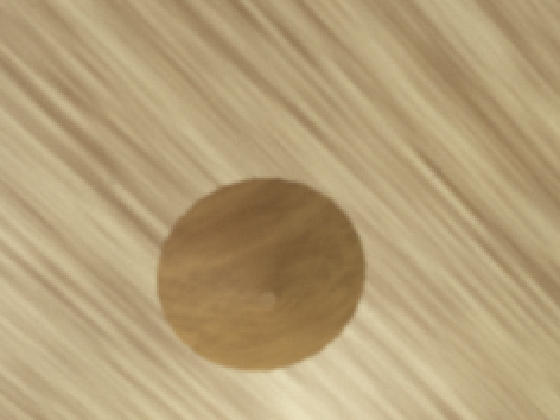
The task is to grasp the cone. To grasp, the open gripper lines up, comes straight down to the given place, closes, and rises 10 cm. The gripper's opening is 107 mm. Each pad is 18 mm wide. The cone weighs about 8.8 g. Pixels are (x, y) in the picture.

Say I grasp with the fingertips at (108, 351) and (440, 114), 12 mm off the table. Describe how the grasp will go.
It slips out as the fingers close.
